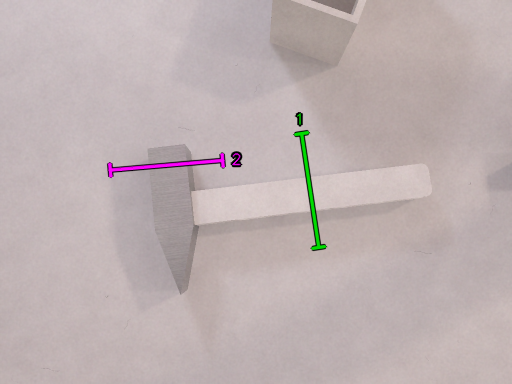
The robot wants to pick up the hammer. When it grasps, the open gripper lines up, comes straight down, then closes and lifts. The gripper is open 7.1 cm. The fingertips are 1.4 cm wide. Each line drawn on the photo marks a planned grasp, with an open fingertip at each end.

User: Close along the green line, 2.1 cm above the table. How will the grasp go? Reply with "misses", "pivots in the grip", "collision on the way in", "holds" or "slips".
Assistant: misses

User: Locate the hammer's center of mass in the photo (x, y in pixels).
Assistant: [189, 204]
